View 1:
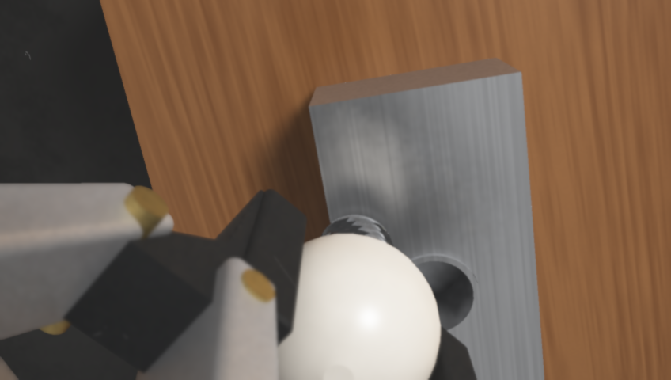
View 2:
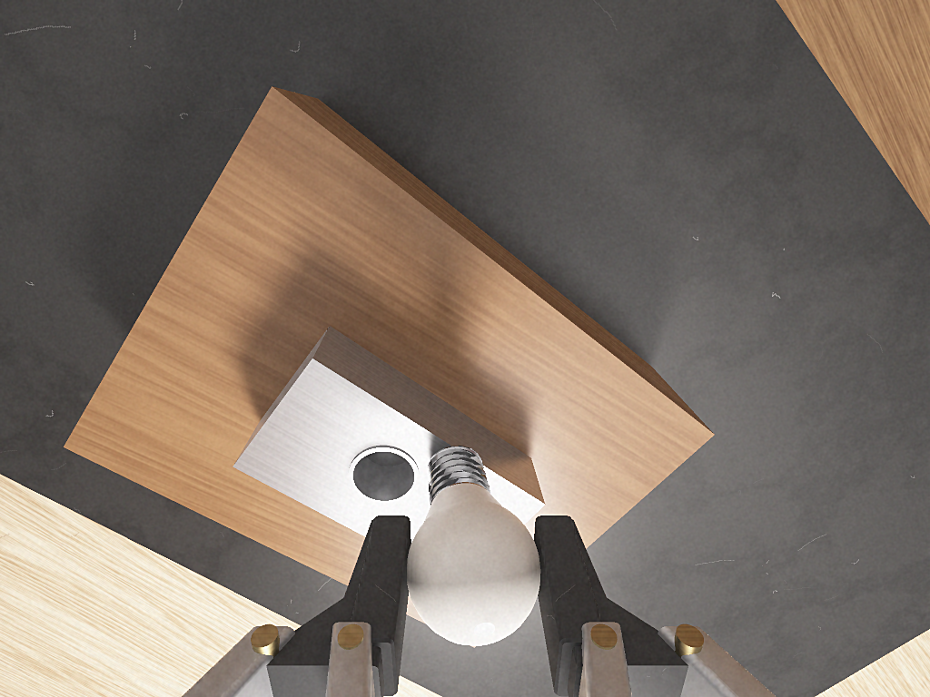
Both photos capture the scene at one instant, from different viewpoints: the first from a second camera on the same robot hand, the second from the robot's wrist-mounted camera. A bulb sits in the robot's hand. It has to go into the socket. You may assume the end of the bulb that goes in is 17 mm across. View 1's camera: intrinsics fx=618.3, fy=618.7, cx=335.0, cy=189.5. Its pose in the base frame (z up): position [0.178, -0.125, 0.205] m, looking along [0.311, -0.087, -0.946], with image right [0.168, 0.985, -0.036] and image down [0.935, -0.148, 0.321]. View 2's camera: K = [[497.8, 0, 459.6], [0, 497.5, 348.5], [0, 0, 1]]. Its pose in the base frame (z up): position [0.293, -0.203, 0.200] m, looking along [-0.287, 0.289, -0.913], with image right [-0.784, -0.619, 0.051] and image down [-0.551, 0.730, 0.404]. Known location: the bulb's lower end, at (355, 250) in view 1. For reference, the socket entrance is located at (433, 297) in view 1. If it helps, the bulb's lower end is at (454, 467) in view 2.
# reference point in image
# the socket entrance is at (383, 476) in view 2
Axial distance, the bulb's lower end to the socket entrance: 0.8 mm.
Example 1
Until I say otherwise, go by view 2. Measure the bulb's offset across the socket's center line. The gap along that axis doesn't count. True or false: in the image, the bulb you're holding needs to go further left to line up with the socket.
True

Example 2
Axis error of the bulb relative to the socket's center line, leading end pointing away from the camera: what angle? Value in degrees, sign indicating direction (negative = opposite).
-1

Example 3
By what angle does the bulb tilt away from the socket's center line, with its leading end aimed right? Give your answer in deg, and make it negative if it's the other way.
-4

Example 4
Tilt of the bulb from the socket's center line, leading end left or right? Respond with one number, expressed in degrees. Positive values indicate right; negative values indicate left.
-4

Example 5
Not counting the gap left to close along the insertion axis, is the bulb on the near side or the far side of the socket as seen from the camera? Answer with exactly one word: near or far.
near

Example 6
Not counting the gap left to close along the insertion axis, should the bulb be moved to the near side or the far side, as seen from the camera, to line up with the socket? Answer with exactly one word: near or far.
far
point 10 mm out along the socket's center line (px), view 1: (438, 321)
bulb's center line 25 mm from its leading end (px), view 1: (349, 298)
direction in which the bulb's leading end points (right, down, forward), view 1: [0.08, -0.26, 0.96]
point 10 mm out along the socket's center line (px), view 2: (380, 499)
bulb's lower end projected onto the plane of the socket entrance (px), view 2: (454, 466)
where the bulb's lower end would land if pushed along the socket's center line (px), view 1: (355, 248)

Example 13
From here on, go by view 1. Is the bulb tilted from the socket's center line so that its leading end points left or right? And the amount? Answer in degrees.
2° right

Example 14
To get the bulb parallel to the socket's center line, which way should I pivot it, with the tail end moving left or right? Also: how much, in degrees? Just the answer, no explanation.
2° right

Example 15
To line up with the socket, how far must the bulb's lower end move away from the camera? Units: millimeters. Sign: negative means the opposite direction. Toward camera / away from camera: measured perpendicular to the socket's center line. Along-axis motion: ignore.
14
